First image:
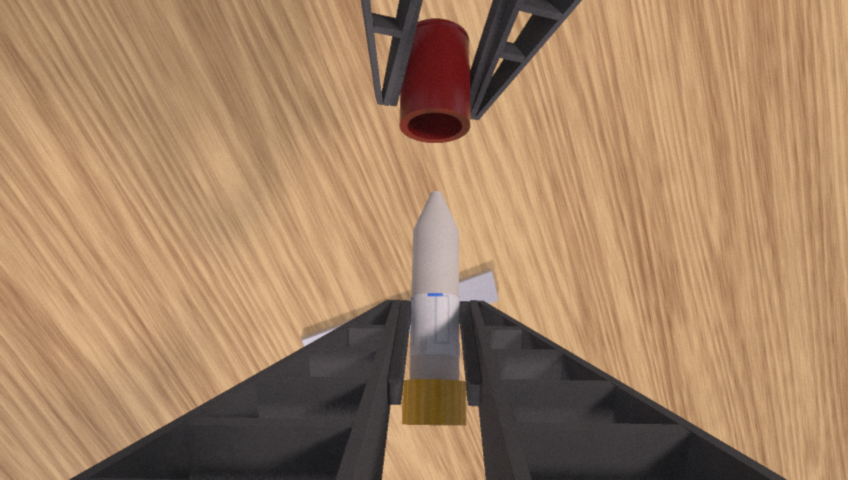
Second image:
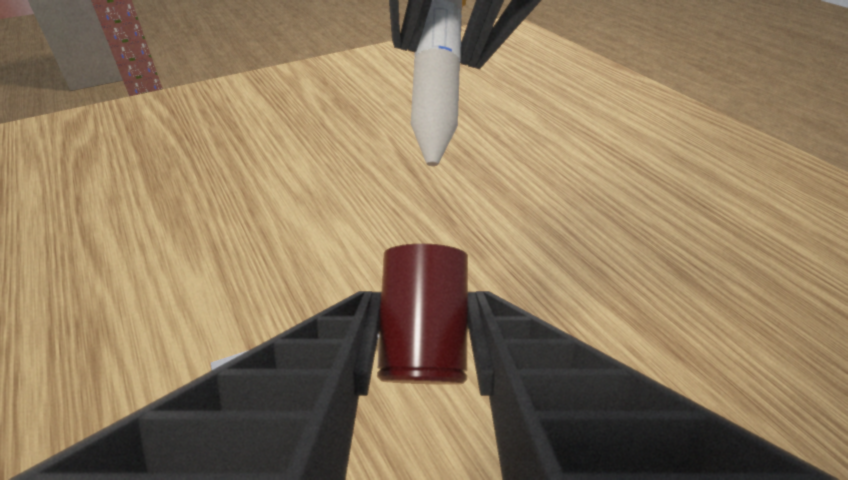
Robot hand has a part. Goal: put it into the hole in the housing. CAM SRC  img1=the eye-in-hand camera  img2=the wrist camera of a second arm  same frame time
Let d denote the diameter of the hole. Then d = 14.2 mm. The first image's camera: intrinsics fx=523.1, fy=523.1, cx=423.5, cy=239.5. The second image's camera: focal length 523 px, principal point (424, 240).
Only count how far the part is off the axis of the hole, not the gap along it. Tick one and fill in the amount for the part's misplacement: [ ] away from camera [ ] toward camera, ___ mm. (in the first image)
Toward camera, 4.0 mm

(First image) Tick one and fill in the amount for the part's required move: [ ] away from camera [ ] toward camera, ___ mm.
Away from camera, 4.0 mm

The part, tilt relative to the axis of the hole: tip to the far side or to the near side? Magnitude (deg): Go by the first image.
Far side, 3 deg

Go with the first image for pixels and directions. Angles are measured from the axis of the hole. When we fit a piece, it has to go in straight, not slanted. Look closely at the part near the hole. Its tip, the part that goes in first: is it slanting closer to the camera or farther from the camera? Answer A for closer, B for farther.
B

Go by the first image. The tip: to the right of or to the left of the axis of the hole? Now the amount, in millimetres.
Right, 0.5 mm

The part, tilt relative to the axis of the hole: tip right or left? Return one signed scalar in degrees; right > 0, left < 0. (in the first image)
0
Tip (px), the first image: (436, 193)
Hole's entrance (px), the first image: (434, 126)
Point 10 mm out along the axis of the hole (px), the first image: (434, 162)
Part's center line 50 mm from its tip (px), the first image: (434, 412)
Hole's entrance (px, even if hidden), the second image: (425, 255)
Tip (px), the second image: (432, 164)
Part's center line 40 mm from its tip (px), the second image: (439, 10)
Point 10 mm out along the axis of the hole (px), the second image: (427, 212)
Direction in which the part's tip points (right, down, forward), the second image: [-0.05, 0.96, -0.26]
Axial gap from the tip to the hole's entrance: 20.1 mm
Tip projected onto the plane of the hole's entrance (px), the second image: (429, 250)
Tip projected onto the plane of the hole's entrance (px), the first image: (436, 118)
